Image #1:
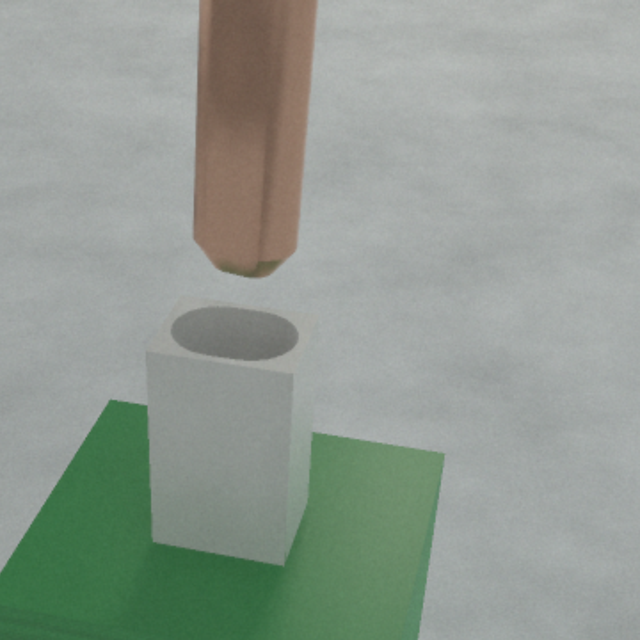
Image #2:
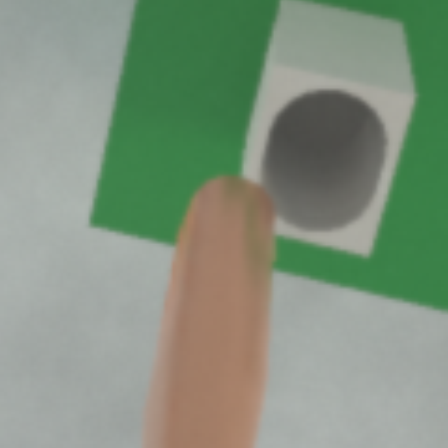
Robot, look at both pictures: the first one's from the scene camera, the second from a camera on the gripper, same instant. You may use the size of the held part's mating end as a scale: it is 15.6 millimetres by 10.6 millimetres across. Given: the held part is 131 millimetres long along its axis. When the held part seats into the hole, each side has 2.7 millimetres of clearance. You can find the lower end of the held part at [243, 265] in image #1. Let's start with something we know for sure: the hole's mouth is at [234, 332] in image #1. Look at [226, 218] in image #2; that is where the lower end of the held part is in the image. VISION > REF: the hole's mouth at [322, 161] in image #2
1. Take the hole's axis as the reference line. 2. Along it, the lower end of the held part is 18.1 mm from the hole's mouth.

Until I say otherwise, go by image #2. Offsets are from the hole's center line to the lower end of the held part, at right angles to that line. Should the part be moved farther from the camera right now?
No

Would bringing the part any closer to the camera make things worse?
No
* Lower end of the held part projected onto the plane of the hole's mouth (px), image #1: [241, 372]
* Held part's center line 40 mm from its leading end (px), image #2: [207, 374]
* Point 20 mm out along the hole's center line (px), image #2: [322, 215]
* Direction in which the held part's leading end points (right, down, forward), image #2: [0.17, -0.36, 0.92]

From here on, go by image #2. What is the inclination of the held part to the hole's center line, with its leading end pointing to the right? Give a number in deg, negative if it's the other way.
-1

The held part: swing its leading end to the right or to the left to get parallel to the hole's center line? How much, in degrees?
Right, 1°

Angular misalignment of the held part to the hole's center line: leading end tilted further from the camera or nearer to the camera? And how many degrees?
Nearer, 2°

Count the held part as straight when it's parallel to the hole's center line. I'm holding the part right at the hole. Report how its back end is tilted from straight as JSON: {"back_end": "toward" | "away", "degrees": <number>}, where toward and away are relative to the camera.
{"back_end": "away", "degrees": 2}

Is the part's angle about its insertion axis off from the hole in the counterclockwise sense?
No.
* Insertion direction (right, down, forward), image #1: [-0.02, 0.78, 0.63]
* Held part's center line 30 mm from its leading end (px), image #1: [255, 57]
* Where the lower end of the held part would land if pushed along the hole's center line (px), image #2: [234, 170]
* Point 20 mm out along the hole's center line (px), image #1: [236, 217]

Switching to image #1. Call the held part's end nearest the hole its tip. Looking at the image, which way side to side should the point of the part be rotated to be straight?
Right

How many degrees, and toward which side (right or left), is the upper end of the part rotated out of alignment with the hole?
2° to the right
